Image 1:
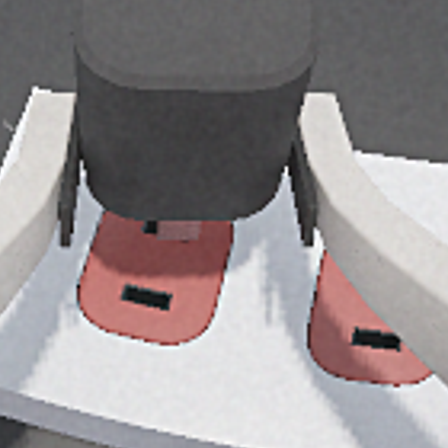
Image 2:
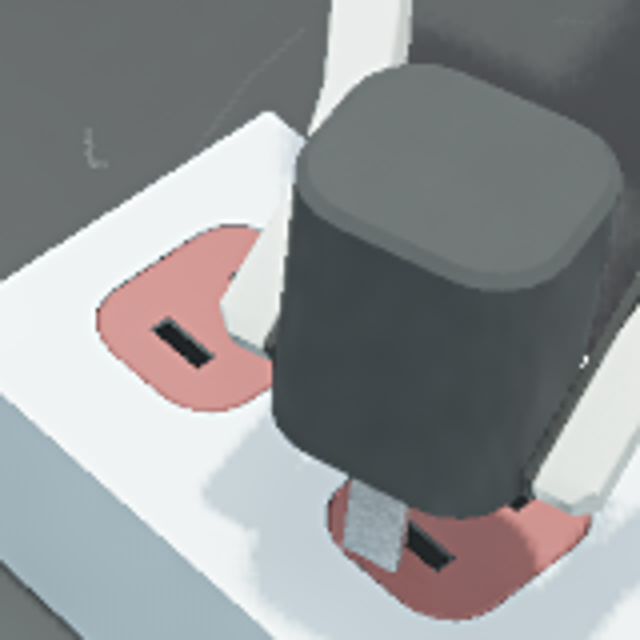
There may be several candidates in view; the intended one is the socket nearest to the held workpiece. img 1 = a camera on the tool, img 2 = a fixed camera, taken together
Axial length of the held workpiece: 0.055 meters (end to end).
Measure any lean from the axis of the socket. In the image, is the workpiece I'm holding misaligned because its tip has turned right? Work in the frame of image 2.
Yes

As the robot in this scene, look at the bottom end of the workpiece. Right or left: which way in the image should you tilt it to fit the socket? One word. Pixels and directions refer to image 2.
left

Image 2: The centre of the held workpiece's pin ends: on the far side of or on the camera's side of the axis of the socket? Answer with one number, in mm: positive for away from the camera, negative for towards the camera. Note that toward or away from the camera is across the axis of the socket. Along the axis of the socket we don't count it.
-7.2

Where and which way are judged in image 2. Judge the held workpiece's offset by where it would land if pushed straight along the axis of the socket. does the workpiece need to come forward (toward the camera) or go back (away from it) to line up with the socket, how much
back, 7.2 mm

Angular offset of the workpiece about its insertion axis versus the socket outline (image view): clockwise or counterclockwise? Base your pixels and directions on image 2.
counterclockwise

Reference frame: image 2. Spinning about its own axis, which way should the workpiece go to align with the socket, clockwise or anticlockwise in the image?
It should go clockwise.
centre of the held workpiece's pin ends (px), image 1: (177, 201)
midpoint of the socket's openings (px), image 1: (156, 262)
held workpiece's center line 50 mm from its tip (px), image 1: (194, 20)
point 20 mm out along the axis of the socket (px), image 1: (153, 214)
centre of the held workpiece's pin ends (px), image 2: (401, 518)
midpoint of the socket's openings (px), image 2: (459, 513)
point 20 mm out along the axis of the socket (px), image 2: (490, 398)
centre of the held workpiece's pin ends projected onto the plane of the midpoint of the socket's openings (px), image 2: (393, 549)
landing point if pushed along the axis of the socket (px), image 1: (177, 215)
